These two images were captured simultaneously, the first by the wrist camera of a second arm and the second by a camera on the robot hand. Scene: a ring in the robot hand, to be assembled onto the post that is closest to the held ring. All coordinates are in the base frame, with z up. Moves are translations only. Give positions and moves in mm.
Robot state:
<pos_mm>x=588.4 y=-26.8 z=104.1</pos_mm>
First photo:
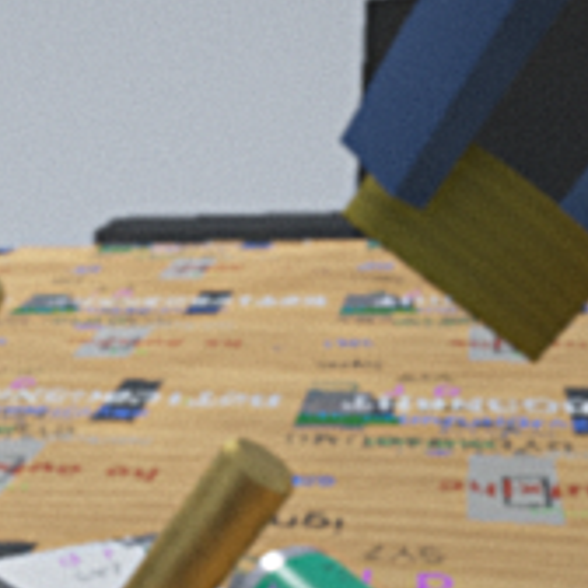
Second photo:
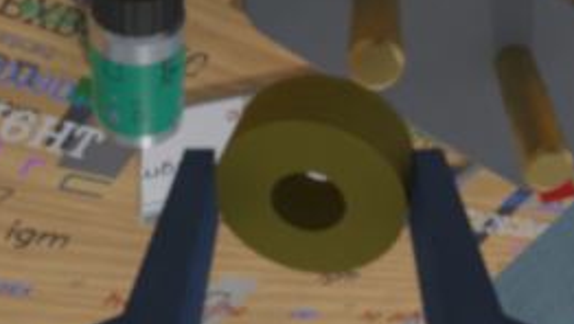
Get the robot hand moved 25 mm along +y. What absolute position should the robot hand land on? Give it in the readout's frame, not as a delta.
x=588.4 y=-1.8 z=104.1
